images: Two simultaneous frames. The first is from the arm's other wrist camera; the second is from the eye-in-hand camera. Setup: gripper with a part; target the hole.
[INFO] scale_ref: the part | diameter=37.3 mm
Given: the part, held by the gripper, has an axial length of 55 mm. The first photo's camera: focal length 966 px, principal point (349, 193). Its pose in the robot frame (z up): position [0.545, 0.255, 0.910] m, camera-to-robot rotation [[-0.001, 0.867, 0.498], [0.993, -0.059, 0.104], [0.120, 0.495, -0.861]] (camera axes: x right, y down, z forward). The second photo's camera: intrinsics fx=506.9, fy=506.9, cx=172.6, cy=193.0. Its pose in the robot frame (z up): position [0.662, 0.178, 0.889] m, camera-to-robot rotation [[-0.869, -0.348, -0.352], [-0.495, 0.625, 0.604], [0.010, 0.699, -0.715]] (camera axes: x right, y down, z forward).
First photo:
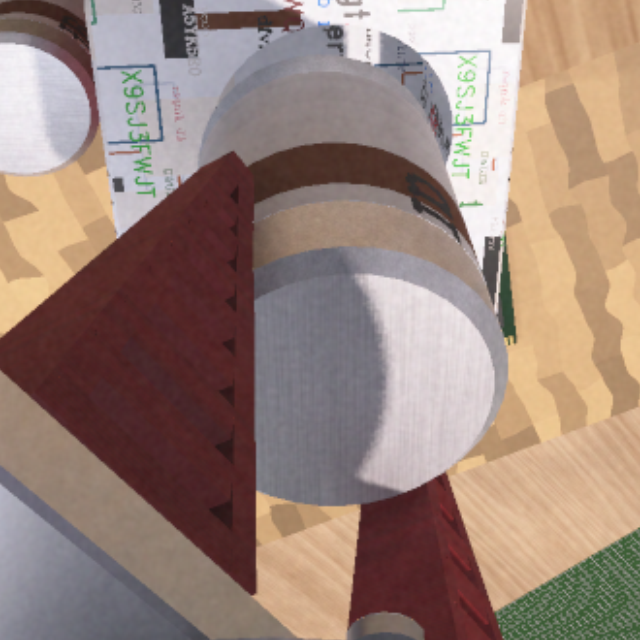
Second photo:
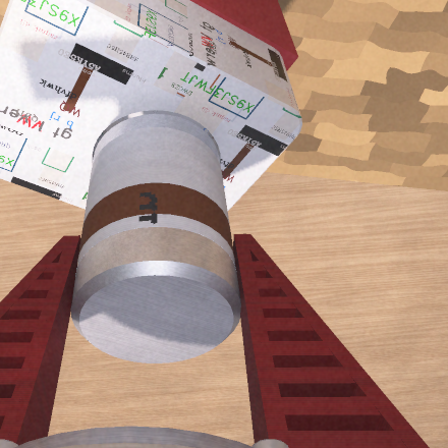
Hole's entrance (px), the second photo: (156, 163)
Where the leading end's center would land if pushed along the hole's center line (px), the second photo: (156, 155)
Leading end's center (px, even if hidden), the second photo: (156, 163)
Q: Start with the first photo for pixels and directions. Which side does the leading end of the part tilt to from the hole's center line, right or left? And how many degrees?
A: 2° right
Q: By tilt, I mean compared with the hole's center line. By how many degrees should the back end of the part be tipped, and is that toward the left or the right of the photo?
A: 2°, toward the right.
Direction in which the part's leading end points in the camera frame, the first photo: [-0.08, -0.50, 0.86]
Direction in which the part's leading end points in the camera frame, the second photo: [-0.03, -0.67, 0.74]
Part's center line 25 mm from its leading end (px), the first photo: (327, 246)
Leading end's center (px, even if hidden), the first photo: (318, 159)
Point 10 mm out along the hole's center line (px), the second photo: (156, 185)
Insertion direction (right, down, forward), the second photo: [-0.01, -0.70, 0.71]
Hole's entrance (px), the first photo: (333, 140)
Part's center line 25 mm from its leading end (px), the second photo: (156, 223)
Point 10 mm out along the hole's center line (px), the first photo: (340, 169)
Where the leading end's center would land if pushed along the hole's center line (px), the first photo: (316, 149)
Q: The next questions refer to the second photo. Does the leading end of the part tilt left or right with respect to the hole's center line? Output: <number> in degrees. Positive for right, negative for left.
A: -1
